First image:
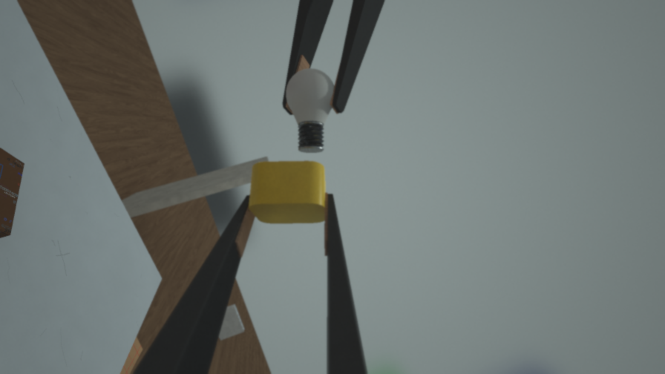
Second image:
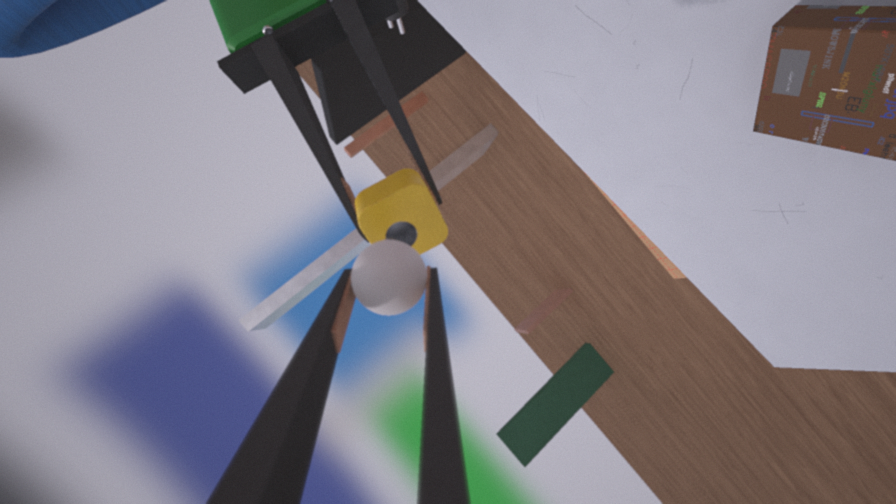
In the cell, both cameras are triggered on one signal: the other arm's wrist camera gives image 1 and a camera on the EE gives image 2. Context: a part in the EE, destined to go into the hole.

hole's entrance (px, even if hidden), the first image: (298, 177)
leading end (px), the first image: (311, 150)
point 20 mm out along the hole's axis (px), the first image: (299, 138)
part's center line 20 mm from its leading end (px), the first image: (311, 107)
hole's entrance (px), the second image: (401, 235)
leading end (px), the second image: (390, 253)
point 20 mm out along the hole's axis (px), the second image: (410, 262)
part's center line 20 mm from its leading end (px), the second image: (389, 271)
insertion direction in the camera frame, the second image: [-0.25, -0.49, 0.83]
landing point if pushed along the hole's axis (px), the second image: (385, 237)
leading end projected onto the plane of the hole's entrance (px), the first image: (310, 175)
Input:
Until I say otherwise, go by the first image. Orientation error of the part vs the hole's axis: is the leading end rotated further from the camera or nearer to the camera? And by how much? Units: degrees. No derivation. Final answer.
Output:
further, 16°
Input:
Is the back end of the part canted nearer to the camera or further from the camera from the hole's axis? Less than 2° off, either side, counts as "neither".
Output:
nearer
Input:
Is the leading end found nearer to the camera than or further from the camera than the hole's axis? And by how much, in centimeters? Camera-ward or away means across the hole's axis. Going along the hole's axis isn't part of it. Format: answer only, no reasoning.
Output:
nearer, 0.3 cm
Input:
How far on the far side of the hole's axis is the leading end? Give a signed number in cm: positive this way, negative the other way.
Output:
-0.3
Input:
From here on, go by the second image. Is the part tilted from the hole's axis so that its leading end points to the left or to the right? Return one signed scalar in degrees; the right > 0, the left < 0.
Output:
4
